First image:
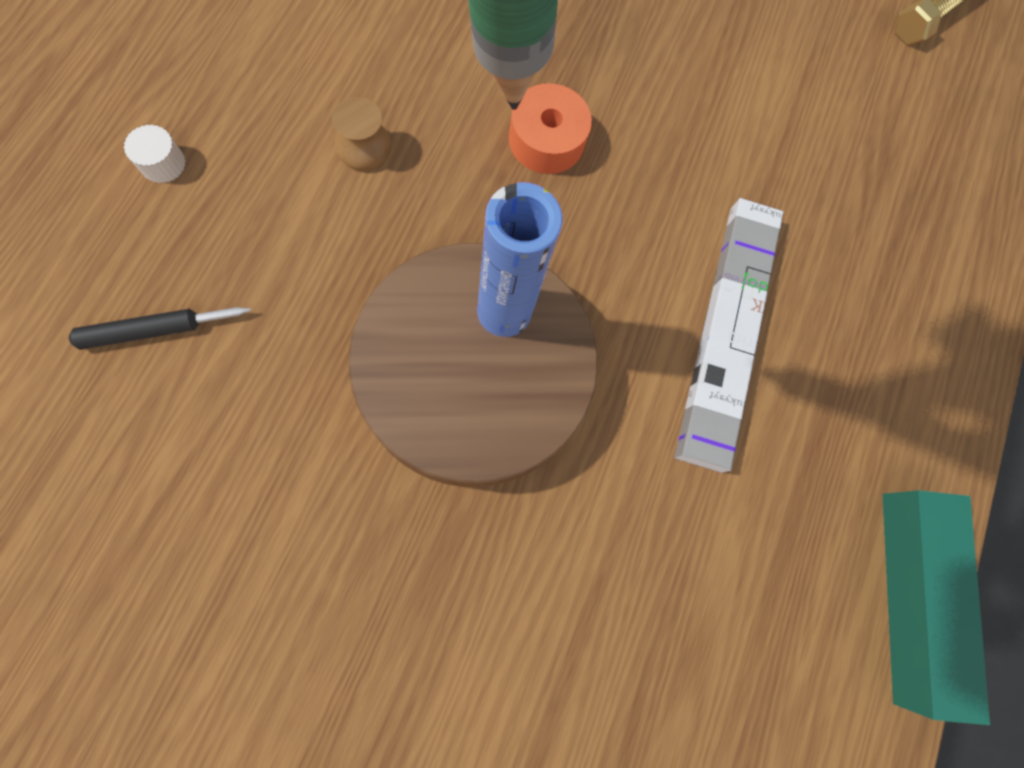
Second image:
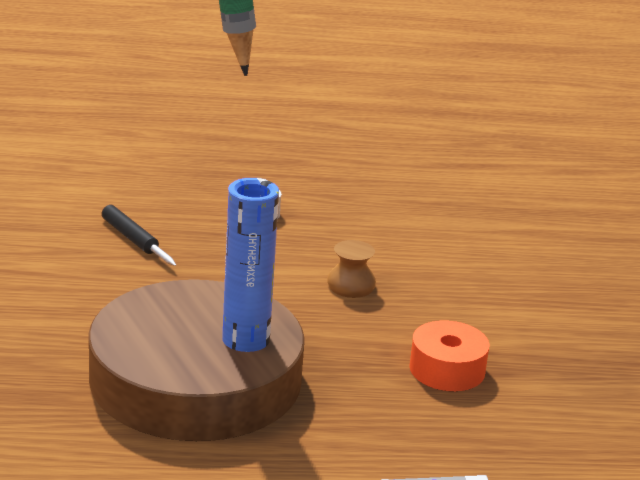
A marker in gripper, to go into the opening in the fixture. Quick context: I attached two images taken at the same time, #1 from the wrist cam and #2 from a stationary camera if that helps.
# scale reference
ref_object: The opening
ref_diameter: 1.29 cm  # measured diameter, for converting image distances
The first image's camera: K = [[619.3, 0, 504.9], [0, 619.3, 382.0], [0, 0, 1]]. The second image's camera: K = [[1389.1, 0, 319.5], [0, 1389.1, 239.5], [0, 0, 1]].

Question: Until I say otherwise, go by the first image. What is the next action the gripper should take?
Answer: Swing the marker's tail end 4° right and 9° to the far side, pivoting on its lower end. Move the marker 6 mm right and 4 mm to the far side. Then guide it straight in.
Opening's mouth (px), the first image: (524,216)
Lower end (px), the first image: (514,107)
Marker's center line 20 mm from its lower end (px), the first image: (513,35)
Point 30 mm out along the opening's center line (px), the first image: (539,144)
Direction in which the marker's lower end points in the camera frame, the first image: [0.02, 0.10, 1.00]
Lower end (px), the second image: (245,75)
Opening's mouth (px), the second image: (253,188)
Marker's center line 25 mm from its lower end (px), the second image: (237,11)
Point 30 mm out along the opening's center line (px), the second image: (257,117)
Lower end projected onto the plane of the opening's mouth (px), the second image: (240,182)
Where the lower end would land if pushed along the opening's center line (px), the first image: (498,225)
